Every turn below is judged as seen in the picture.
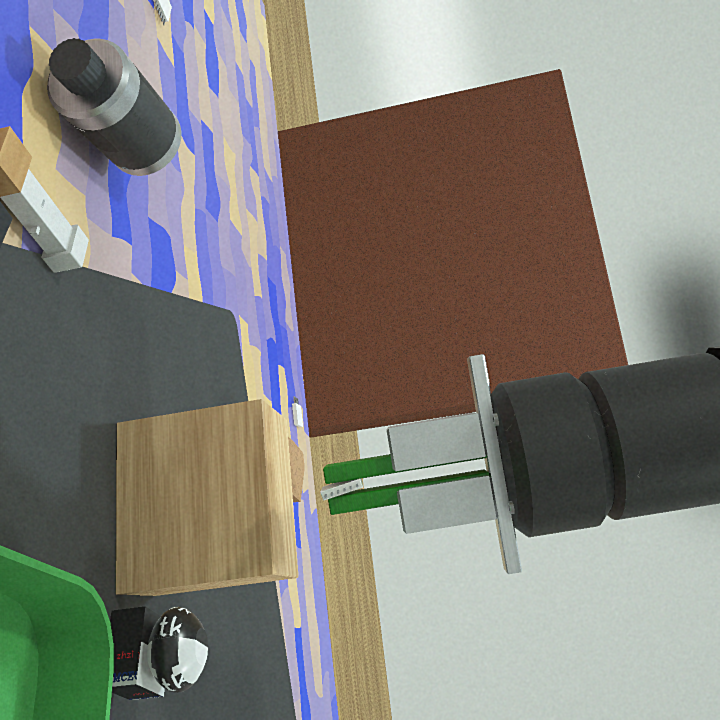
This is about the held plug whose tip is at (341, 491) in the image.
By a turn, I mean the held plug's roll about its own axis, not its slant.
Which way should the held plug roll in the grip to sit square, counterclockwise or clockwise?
Clockwise
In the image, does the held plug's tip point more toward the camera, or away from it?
Toward
